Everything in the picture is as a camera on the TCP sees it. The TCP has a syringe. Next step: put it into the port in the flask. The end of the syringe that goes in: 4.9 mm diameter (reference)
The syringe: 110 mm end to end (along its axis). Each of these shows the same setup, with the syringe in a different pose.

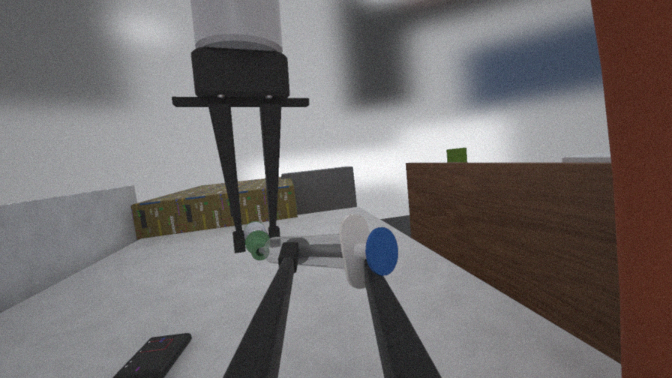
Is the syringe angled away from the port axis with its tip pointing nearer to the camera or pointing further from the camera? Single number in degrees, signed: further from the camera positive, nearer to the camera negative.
9
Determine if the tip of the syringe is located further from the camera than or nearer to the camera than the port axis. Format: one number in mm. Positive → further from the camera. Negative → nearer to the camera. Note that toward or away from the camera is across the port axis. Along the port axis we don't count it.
-3.8
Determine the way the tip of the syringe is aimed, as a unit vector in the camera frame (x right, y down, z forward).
[-0.67, 0.15, 0.73]

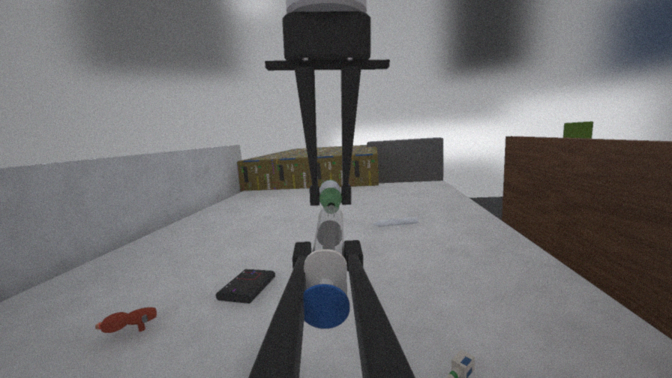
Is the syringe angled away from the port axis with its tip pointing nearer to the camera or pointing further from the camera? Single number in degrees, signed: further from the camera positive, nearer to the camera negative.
-4
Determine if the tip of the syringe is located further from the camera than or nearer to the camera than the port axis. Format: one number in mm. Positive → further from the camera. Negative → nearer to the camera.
-3.1
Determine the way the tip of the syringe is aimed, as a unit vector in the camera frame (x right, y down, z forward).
[0.01, -0.31, 0.95]

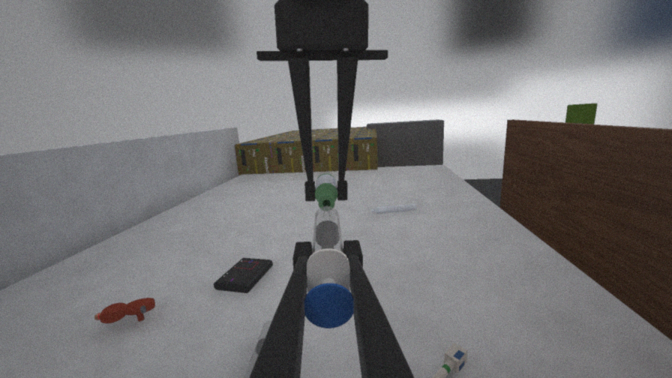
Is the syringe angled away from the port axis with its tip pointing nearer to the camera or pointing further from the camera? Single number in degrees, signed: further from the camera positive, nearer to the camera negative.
0
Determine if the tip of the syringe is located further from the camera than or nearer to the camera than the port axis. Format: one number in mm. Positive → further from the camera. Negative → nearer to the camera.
0.0
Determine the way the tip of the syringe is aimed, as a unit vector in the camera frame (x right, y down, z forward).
[-0.04, -0.30, 0.95]

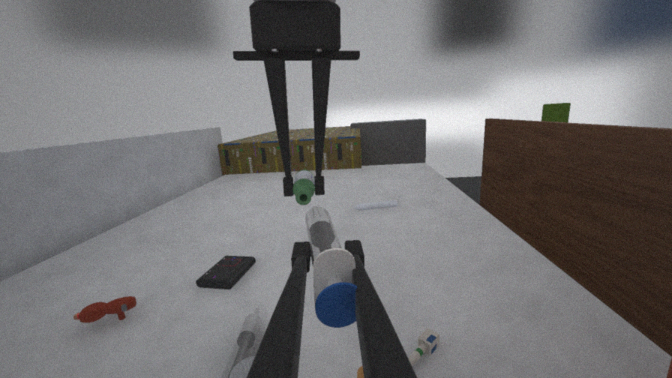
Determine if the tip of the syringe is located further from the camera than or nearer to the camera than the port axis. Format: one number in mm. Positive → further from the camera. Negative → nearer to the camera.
0.8
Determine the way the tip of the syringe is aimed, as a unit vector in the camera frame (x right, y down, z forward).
[-0.16, -0.30, 0.94]

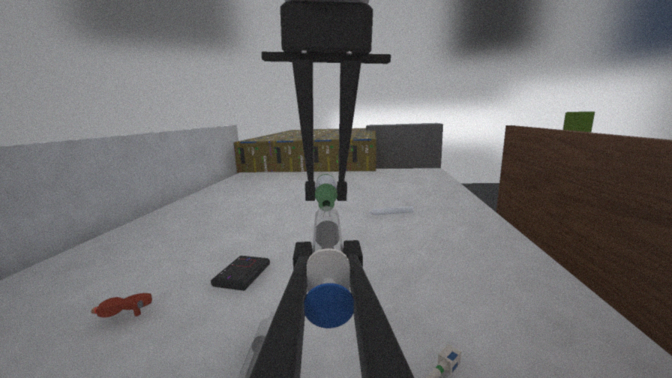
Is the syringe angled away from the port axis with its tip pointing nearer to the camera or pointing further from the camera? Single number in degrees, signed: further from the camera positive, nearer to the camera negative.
0
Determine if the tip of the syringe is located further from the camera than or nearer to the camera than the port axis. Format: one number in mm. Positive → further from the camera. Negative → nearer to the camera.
-1.3
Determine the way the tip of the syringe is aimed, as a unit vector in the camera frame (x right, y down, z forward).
[-0.04, -0.30, 0.95]

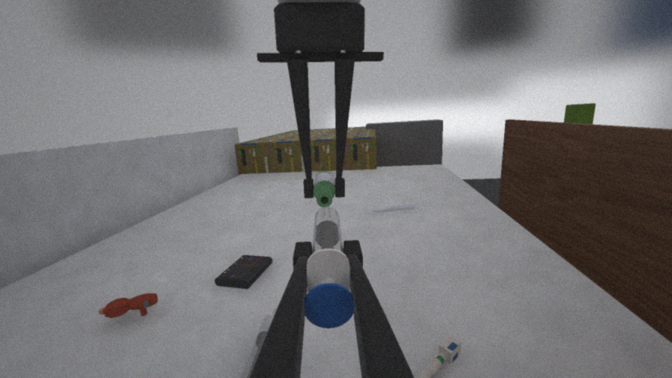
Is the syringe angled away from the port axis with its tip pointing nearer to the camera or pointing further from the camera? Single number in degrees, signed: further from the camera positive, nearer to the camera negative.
0
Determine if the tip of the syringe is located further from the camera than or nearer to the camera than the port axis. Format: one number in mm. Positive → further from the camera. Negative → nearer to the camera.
-0.1
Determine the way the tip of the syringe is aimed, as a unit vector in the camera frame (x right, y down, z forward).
[-0.04, -0.30, 0.95]

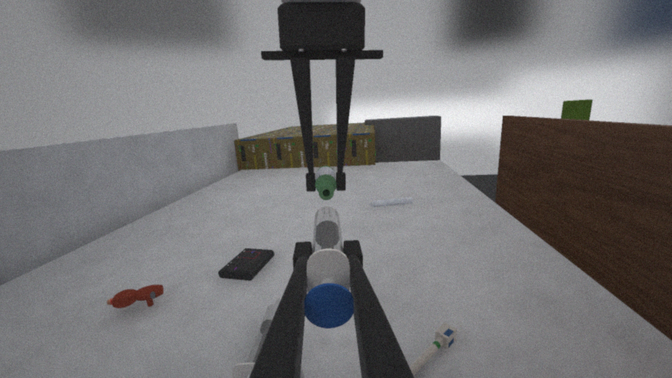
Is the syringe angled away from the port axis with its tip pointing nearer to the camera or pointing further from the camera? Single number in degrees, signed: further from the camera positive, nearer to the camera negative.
1
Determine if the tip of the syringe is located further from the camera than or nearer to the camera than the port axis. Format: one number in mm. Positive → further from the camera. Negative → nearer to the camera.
1.9
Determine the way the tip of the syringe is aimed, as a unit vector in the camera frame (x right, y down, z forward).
[-0.04, -0.30, 0.95]

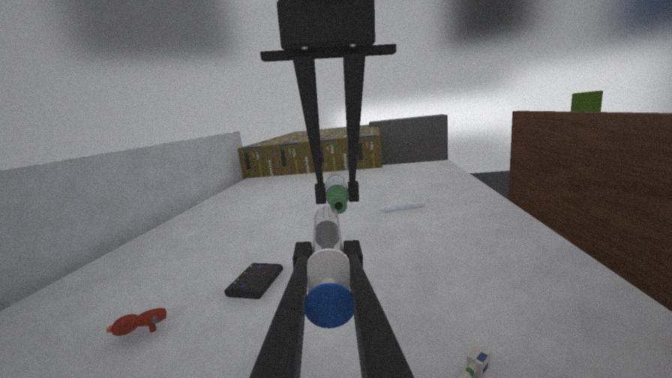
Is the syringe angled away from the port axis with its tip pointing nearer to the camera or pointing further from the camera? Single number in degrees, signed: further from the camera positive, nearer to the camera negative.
0
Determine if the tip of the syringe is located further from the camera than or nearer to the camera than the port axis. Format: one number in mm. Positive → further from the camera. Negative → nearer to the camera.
0.3
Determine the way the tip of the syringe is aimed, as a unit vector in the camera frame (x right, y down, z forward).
[-0.05, -0.30, 0.95]
